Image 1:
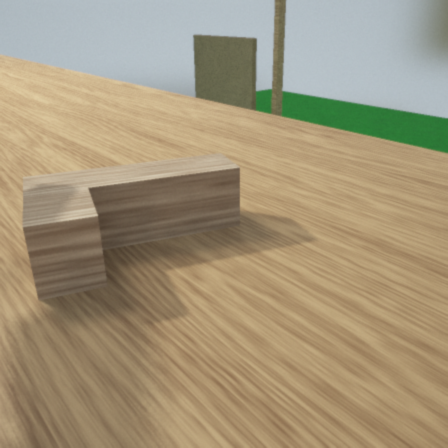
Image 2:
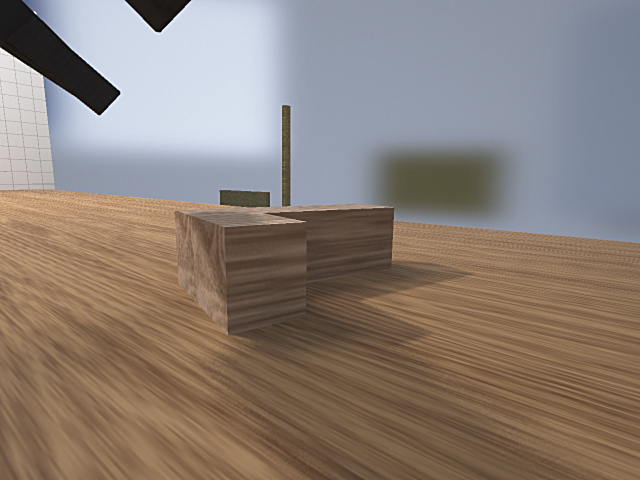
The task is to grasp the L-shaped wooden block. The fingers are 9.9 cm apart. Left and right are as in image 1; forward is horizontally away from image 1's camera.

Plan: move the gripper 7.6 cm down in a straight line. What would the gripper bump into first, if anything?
The table
